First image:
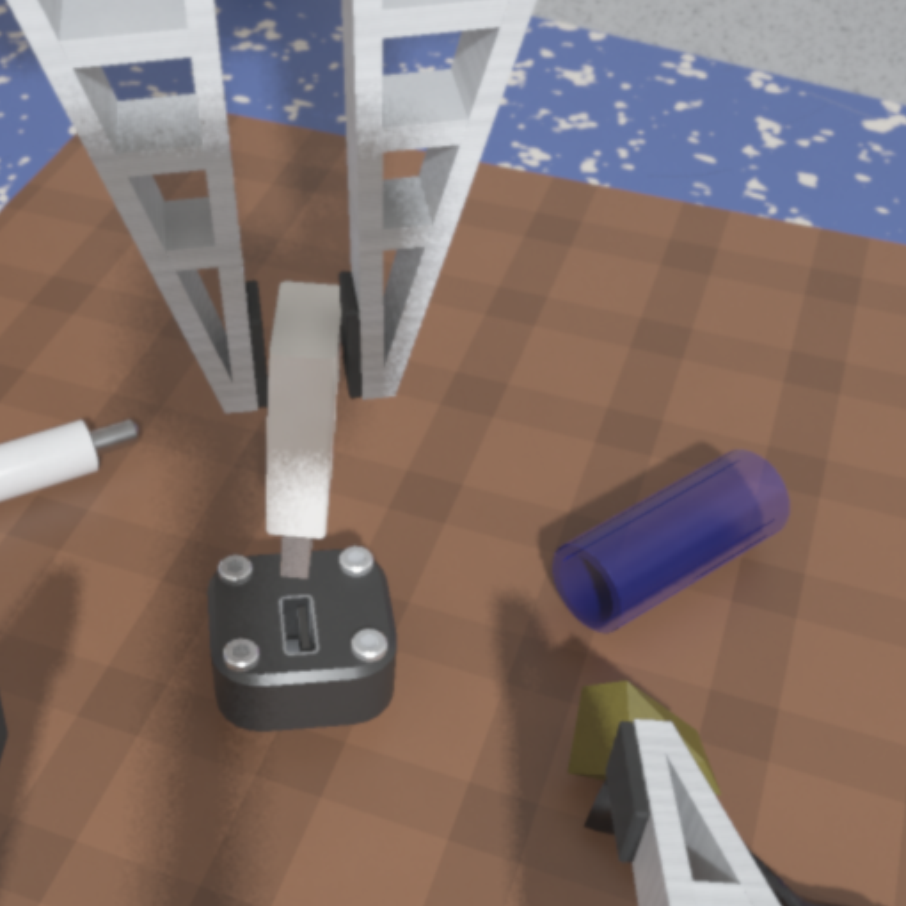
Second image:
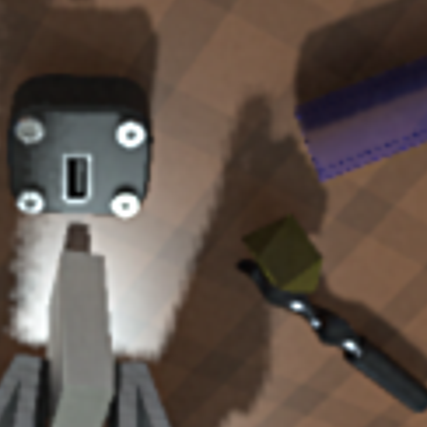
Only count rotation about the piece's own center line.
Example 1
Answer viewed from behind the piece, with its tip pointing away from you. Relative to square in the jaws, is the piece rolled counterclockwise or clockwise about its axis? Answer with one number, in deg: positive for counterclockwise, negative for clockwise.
-9.7
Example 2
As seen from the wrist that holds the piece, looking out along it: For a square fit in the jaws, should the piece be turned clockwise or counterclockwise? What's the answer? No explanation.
counterclockwise
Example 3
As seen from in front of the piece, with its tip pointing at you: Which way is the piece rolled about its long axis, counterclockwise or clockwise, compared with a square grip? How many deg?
counterclockwise, 9.7°
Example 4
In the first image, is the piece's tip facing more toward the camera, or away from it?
away
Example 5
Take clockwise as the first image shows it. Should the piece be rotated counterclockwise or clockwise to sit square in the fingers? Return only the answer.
counterclockwise
